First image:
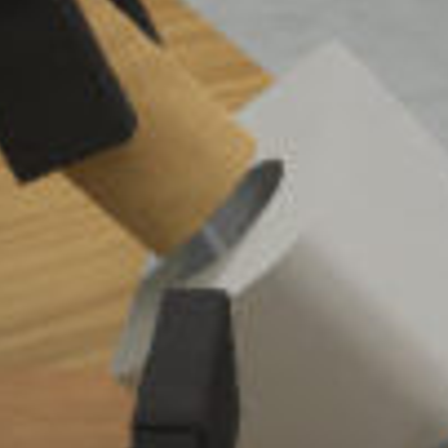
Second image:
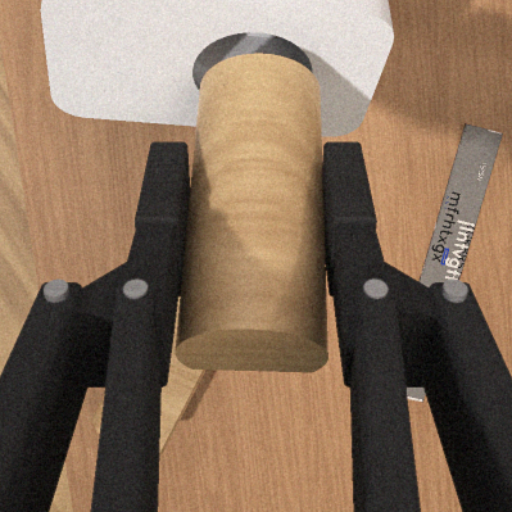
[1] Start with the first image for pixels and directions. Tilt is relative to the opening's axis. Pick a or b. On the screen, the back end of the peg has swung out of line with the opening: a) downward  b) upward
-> a
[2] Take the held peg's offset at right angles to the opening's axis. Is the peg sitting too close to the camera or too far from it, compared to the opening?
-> Too close
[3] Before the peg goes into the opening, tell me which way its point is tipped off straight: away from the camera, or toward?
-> Toward
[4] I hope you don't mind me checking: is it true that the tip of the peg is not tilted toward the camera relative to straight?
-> No
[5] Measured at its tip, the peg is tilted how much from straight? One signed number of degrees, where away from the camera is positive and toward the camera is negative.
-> -2°
